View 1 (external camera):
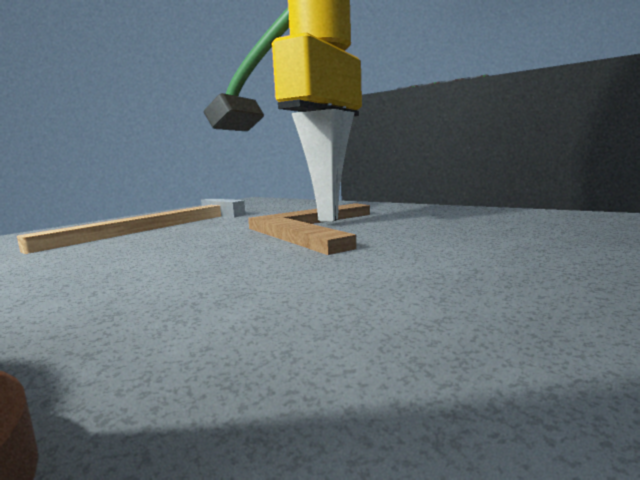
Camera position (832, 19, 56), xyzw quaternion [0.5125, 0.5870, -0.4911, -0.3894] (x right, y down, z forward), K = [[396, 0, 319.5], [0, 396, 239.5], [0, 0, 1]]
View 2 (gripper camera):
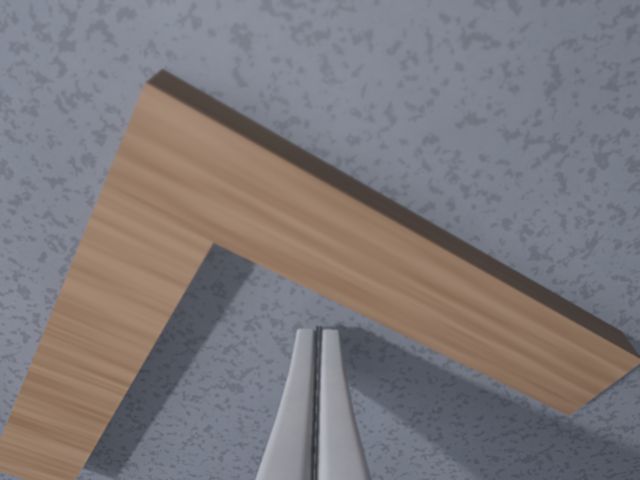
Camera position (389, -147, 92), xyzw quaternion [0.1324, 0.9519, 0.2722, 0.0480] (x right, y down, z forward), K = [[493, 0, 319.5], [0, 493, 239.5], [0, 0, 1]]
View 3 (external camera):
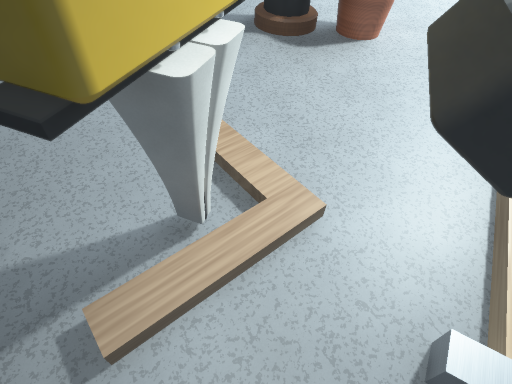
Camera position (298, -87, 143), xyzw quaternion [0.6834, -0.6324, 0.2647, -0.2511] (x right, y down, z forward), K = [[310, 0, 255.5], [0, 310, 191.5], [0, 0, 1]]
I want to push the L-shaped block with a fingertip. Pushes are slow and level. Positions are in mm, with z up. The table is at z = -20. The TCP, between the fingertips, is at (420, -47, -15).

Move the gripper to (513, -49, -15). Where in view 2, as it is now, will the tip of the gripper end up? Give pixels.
(42, 398)

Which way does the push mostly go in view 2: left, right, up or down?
left

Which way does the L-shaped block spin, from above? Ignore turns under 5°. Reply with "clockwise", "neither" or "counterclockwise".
clockwise

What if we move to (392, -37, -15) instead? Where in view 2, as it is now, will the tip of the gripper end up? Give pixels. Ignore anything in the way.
(420, 354)

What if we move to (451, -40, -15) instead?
(232, 383)

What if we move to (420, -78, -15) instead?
(285, 266)
